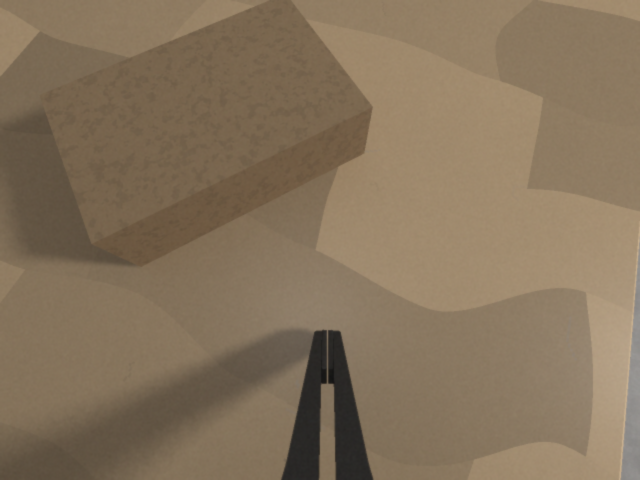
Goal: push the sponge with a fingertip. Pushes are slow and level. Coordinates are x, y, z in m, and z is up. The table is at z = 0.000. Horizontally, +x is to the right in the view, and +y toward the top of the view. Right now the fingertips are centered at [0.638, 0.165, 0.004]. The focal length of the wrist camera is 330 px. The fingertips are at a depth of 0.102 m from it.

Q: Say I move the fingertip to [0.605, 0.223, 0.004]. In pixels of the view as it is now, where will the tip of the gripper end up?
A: [238, 175]

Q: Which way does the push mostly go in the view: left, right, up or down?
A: up

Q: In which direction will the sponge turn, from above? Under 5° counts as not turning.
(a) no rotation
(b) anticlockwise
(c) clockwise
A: a
